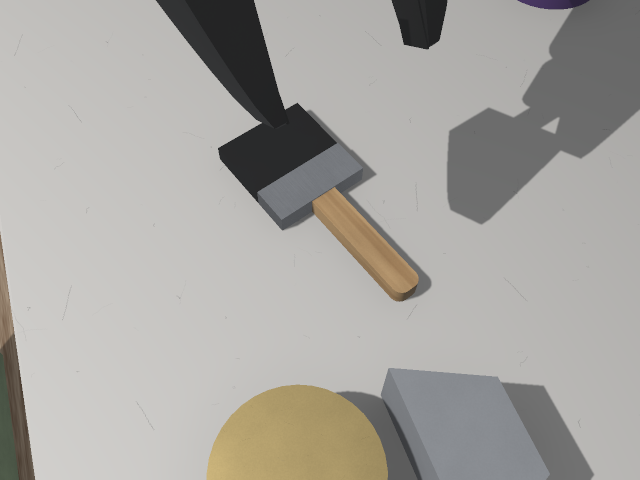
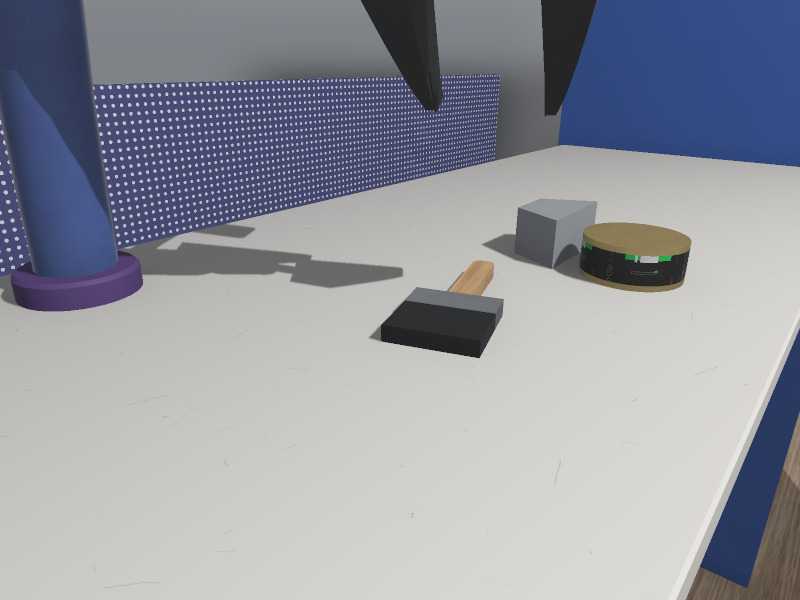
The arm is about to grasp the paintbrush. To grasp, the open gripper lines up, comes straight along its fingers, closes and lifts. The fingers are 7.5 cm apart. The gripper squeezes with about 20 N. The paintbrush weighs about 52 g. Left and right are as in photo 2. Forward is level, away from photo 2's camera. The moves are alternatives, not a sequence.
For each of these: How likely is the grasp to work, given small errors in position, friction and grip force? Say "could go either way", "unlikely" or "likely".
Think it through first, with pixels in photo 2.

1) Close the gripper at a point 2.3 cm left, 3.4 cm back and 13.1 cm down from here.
Open fingertips: [405, 294] and [506, 310]
Their height above the table: 1.0 cm
Way in: clear.
The fingers overlap it by 0.8 cm from their tips.
Width at the pads: 6.5 cm
Once gripped, the pads press on it head-on.
Weight: about 52 g
Center of mass: [454, 307]
The pads can hold that.
Answer: likely

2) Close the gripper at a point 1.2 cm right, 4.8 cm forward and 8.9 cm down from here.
Open fingertips: [447, 212] and [537, 221]
Their height above the table: 5.2 cm
Way in: clear.
Between the pads: nothing. They close 7.2 cm to the side of it.
Answer: unlikely

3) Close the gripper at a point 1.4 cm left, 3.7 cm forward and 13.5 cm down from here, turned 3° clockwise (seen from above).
Open fingertips: [416, 267] and [502, 281]
Their height above the table: 0.6 cm
Way in: clear.
The fingers overlap it by 1.2 cm from their tips.
Width at the pads: 2.3 cm
Once gripped, the pads press on it head-on.
Weight: about 52 g
Center of mass: [454, 307]
The pads can hold that.
Answer: likely

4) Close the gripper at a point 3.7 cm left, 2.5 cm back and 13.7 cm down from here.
Open fingertips: [387, 298] and [484, 313]
Their height above the table: 0.4 cm
Way in: a finger hits the paintbrush at [479, 309].
Answer: unlikely

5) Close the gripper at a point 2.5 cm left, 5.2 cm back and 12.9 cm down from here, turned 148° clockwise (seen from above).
Open fingertips: [400, 312] and [507, 306]
Their height above the table: 1.2 cm
Way in: a finger hits the paintbrush at [503, 300].
Answer: unlikely

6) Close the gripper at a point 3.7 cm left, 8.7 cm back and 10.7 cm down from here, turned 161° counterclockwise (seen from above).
Open fingertips: [394, 284] and [490, 314]
Their height above the table: 3.4 cm
Way in: clear.
Between the pads: nothing. They close 2.0 cm short of it.
Answer: unlikely
